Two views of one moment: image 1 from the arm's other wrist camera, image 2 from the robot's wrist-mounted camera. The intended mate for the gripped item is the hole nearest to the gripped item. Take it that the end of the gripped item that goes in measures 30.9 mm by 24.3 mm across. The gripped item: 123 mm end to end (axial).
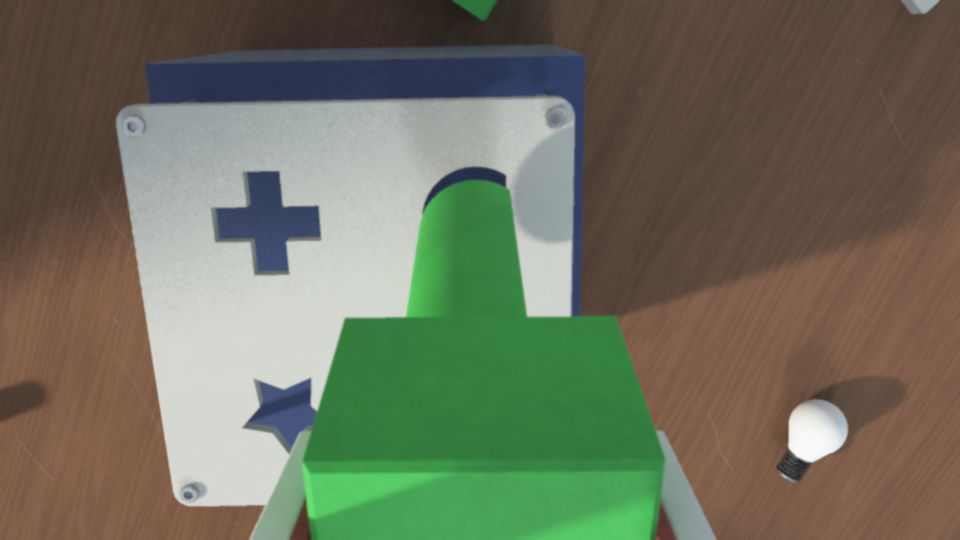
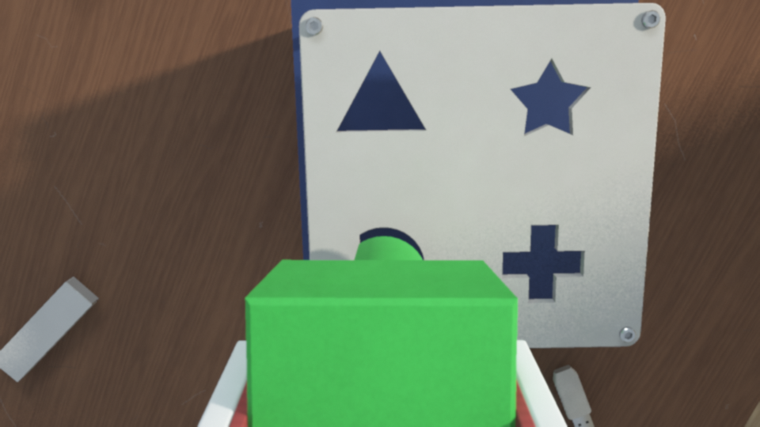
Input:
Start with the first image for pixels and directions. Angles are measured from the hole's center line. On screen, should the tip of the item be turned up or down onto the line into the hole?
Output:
down
